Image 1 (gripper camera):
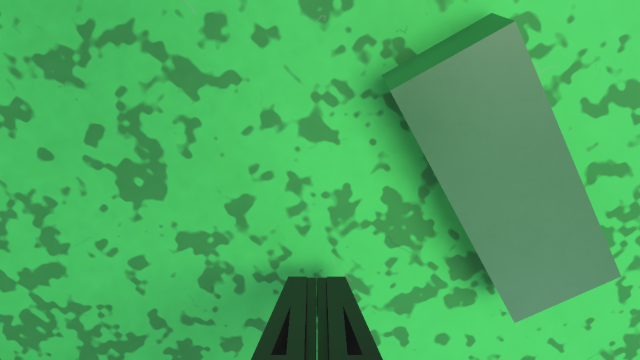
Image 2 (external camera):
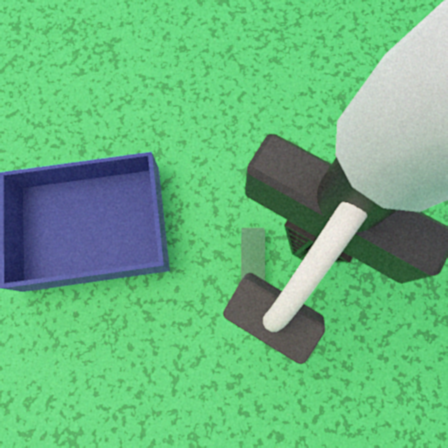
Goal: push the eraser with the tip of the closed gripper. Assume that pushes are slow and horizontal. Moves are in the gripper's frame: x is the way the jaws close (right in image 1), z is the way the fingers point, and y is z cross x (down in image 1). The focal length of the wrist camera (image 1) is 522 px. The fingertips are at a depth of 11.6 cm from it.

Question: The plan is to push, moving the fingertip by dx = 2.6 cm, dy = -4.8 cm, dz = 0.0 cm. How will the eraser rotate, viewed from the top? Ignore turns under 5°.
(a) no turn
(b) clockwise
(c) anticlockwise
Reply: b

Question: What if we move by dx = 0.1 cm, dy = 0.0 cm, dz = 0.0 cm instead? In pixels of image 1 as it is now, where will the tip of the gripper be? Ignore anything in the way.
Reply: (319, 295)
